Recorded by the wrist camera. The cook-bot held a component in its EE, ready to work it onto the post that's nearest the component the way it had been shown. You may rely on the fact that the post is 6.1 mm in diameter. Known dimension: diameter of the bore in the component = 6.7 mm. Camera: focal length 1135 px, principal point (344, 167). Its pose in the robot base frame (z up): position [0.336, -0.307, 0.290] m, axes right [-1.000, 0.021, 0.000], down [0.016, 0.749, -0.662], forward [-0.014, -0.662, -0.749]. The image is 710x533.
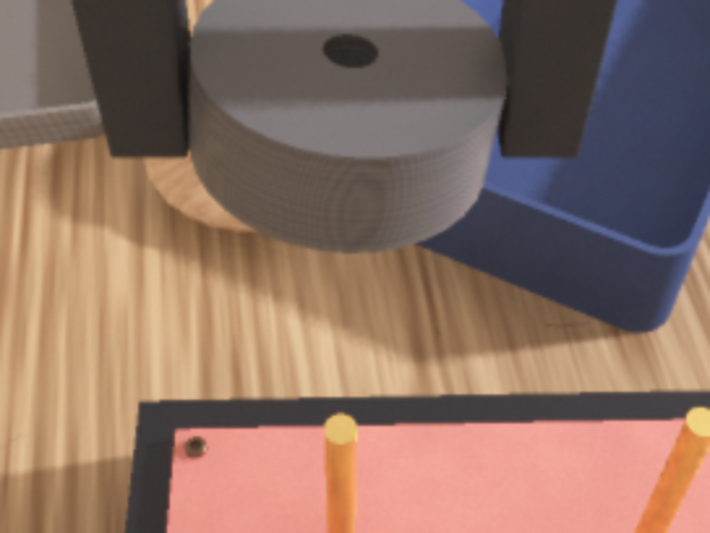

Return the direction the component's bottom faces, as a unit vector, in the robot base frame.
[0.10, 0.11, -0.99]

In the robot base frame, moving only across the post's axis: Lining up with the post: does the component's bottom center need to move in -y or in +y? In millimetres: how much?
-y, 5 mm

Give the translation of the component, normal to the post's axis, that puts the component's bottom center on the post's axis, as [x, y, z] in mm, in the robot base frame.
[-0.1, -5.3, 0.0]

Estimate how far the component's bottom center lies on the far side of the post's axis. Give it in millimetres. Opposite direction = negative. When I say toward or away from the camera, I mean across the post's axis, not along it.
-5

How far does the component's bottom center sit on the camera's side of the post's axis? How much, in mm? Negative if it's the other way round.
5

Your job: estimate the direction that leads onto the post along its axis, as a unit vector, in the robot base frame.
[0.00, 0.00, -1.00]

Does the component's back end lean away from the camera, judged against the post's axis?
Yes

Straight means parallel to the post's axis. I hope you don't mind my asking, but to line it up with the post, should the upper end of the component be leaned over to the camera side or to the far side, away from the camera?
Camera side

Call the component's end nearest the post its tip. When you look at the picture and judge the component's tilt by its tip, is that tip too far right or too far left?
The tip is too far left.

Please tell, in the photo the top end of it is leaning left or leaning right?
right
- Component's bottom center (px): (338, 146)
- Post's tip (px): (340, 428)
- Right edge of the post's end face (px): (357, 428)
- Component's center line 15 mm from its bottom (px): (350, 51)
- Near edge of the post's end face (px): (340, 443)
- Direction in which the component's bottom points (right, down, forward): [-0.10, 0.74, 0.67]

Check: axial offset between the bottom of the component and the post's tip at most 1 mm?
No
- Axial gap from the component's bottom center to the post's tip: 84 mm
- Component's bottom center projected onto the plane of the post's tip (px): (340, 455)
